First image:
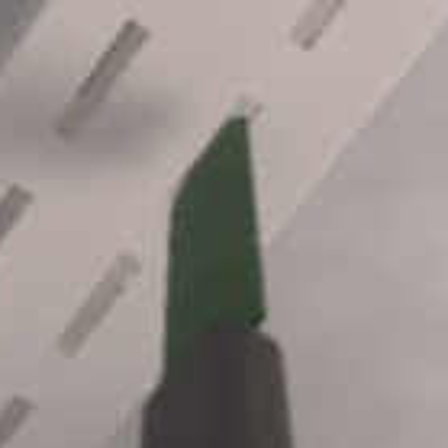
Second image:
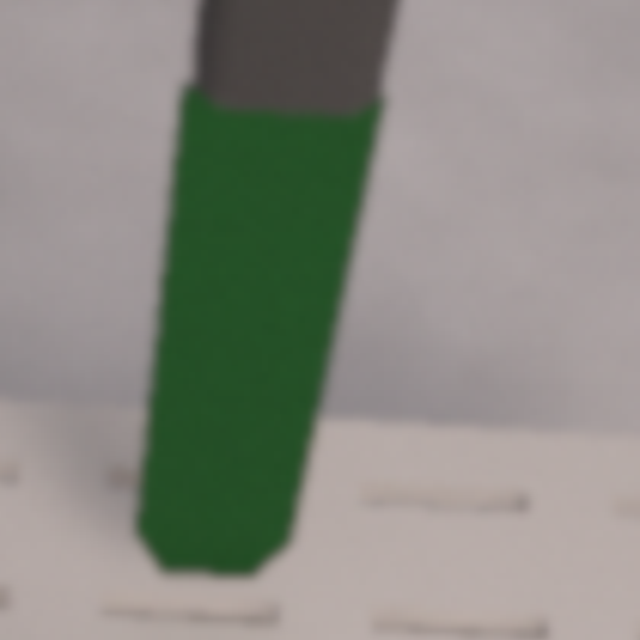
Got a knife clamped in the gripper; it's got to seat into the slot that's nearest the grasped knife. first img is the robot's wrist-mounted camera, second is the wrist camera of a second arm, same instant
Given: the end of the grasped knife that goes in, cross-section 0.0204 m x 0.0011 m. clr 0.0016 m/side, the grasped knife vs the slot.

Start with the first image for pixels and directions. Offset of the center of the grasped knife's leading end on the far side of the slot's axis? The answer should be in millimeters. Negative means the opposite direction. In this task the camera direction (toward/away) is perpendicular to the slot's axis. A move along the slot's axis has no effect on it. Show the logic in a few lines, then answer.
The first image: tip at [207, 147], slot at [212, 154]
The second image: tip at [207, 575], slot at [190, 607]
Let g be the gap along the axis, d the offset away from the first image's camera, and s the offset to the right in the first image
s ≈ -0.8 mm
In the first image it looks -1.1 mm out along the axis: 0.37 g + 0.93 d = -1.1
In the second image it looks 4.5 mm out along the axis: 0.64 g - 0.53 d - 0.56 s = 4.5
Solving: g = 4.0 mm, d = -2.8 mm
=> -2.8

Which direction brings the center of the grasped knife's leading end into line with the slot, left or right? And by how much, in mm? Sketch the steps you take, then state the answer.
Tip at [207, 147], slot at [212, 154]
Gap along the axis ≈ 4.0 mm
Pushed straight in, it lands at [207, 138]
Its miss has a component of 4.5 px left
Scale that way ≈ 5.92 px/mm
Offset = 4.5 / 5.92 = 0.8 mm
=> 0.8 mm right

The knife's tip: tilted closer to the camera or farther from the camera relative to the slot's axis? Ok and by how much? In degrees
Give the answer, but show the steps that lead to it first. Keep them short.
If it were straight, the knife would be seen about 21° from end-on
It's seen about 21° from end-on
Its tail end leans 21 - 21 = 0°
=> 0 degrees
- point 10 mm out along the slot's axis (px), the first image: [213, 176]
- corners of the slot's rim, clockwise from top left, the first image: [243, 93], [264, 107], [183, 212], [162, 199]
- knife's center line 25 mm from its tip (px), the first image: [209, 208]
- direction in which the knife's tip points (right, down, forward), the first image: [-0.01, -0.42, 0.91]
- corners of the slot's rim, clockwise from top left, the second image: [101, 589], [278, 599], [279, 625], [100, 615]
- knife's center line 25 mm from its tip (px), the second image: [228, 441]
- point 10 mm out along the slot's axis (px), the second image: [197, 558]
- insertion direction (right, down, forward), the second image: [-0.05, 0.60, 0.80]
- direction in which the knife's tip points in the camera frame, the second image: [-0.05, 0.60, 0.80]
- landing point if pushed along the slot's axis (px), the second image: [204, 595]

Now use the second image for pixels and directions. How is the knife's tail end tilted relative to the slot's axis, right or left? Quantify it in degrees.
0 degrees
